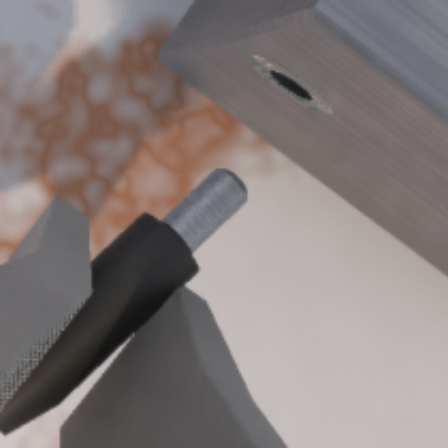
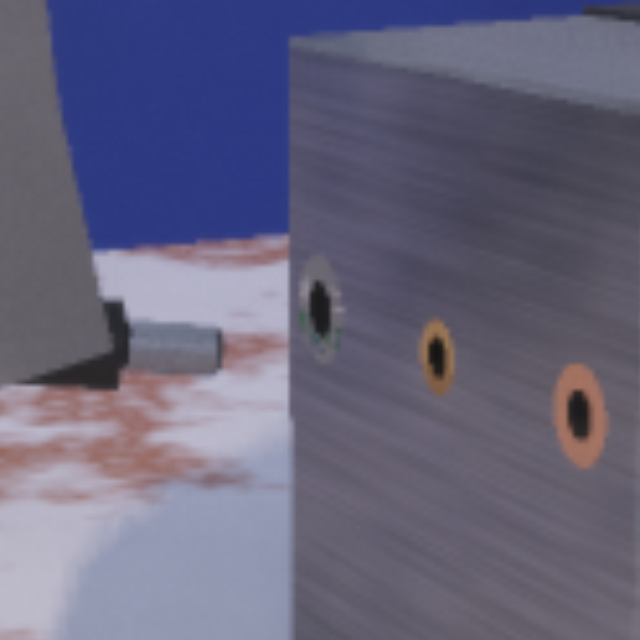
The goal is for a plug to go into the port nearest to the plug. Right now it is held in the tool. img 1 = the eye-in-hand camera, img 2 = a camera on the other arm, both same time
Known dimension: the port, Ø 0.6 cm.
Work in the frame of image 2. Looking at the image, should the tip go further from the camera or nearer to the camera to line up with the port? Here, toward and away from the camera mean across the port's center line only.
further
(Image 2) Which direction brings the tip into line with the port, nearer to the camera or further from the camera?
further
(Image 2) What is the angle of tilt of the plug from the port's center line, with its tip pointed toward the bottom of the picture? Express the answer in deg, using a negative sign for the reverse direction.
9
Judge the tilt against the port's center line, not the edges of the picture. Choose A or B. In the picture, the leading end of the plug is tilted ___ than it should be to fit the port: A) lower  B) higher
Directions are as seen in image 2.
A
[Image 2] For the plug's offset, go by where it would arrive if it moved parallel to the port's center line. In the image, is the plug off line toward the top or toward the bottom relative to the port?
Toward the bottom
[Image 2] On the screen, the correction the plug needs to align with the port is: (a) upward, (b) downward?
(a) upward
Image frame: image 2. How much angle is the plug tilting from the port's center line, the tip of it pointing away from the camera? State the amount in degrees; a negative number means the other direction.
-12
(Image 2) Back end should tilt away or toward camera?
toward
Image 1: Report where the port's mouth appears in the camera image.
(291, 85)
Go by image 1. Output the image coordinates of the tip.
(235, 180)
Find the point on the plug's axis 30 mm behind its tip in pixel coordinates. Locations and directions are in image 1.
(54, 351)
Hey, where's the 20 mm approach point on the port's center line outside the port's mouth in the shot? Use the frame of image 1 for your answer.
(192, 225)
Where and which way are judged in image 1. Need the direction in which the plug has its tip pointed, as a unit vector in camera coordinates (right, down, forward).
[0.72, -0.68, 0.13]
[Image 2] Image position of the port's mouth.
(320, 309)
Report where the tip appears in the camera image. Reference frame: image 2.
(220, 351)
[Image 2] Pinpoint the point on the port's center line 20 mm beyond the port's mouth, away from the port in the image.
(147, 326)
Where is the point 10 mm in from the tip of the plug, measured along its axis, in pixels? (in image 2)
(128, 345)
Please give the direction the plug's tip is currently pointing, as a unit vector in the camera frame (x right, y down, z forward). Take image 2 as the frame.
[1.00, 0.06, 0.05]
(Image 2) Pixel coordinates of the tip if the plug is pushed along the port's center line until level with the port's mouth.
(328, 340)
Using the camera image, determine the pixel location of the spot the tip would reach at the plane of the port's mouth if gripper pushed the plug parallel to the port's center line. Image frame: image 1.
(295, 95)
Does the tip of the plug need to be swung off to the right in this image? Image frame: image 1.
No.
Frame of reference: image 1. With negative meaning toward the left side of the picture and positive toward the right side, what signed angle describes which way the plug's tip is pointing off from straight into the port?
+11°
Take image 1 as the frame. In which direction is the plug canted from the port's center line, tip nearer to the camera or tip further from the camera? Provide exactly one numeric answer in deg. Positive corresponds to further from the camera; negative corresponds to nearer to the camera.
10
